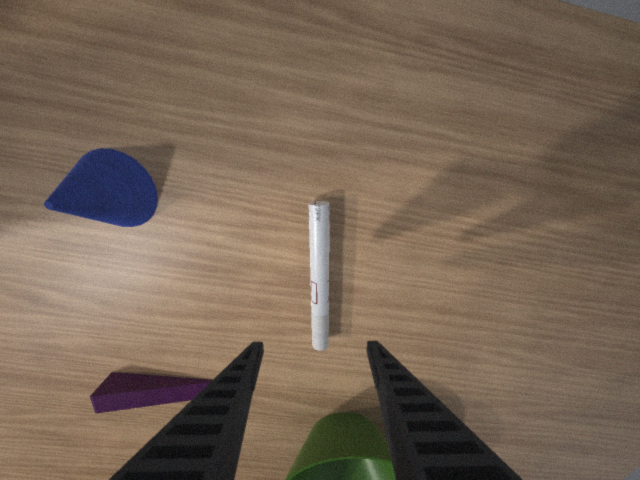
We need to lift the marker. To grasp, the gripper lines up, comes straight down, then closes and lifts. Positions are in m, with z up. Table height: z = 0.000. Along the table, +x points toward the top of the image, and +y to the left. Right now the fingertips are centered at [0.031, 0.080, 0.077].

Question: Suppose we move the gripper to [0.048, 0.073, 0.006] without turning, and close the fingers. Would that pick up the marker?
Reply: Yes
